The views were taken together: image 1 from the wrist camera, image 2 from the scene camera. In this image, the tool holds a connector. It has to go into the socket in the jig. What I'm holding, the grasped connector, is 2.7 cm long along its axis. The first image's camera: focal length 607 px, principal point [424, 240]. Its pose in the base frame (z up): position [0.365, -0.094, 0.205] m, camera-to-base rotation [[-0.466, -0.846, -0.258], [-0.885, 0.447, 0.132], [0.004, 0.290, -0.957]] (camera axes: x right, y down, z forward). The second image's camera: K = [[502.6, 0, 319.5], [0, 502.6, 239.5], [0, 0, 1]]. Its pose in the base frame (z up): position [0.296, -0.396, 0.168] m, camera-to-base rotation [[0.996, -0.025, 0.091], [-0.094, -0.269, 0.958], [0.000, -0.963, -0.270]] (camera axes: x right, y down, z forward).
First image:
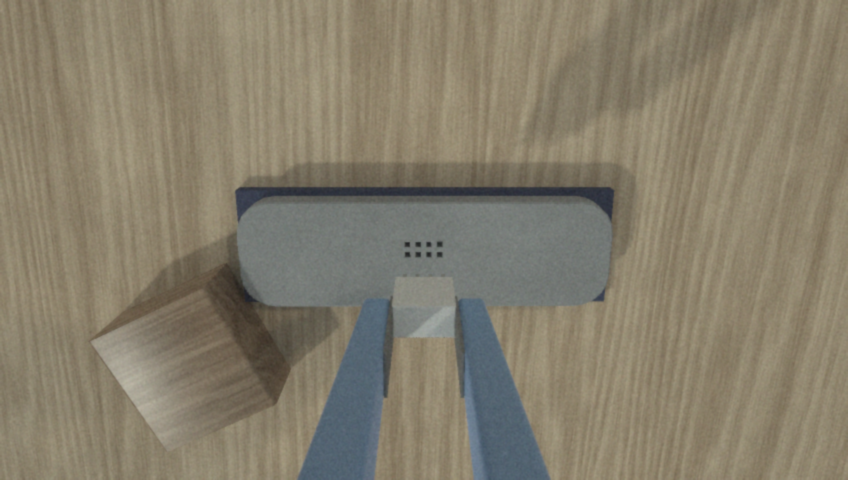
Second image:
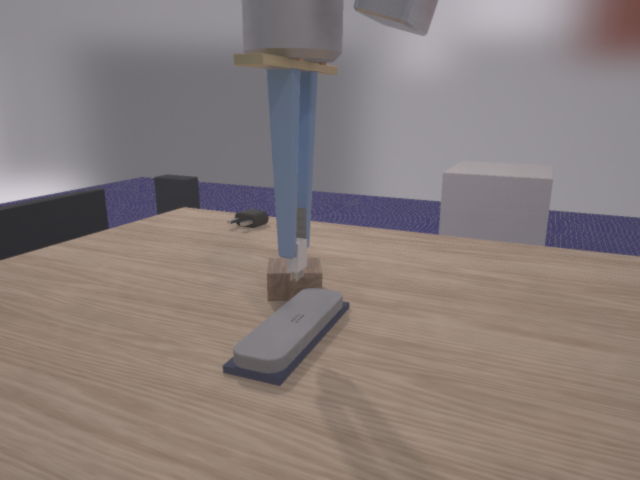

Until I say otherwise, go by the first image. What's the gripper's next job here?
It's lined up and straight, so push it straight in.
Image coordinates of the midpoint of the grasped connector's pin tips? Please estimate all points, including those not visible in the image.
[423, 281]
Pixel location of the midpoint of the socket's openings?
[423, 249]
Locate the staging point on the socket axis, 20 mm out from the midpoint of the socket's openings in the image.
[423, 270]
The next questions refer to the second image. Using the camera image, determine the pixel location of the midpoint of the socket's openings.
[297, 318]
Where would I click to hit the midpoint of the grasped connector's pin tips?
[297, 278]
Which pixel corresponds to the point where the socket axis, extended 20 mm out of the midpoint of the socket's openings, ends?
[297, 291]
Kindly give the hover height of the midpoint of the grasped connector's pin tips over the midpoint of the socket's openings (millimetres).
30.1 mm
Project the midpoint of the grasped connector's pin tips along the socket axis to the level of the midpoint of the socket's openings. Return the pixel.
[297, 318]
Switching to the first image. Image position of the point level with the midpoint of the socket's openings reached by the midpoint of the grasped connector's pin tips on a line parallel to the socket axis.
[423, 248]
